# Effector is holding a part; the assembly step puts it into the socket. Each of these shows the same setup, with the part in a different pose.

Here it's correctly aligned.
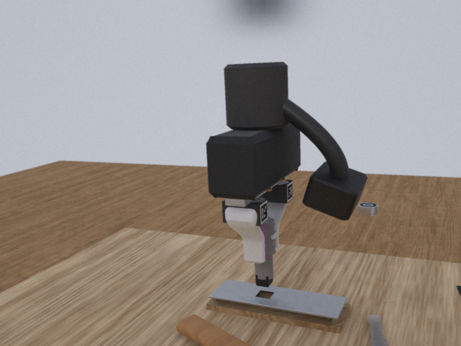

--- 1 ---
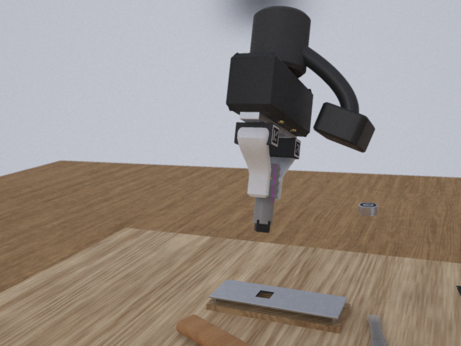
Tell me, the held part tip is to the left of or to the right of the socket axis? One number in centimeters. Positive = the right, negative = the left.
-0.1

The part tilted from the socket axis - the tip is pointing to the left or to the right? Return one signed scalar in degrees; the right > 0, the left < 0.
-8

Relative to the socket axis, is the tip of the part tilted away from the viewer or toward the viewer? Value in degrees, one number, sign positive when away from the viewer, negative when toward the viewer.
-17

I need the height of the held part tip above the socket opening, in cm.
5.7 cm

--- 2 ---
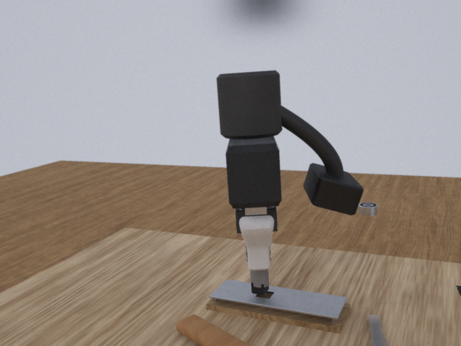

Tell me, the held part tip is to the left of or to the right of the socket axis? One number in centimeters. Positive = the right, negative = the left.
-0.4

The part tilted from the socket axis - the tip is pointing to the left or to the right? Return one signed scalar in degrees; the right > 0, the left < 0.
1

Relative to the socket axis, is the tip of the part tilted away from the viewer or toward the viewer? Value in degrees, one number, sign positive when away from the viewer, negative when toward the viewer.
0

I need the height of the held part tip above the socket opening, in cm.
0.3 cm

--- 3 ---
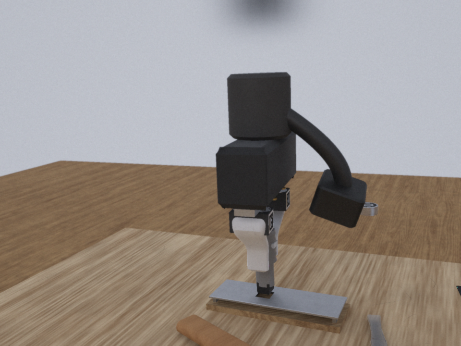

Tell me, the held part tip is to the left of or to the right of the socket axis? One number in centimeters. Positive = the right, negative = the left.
0.1

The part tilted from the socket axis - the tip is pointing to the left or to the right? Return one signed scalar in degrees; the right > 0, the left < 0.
1

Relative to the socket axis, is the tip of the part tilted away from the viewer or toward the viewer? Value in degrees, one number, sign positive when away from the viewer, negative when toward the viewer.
2

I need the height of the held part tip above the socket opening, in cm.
0.2 cm
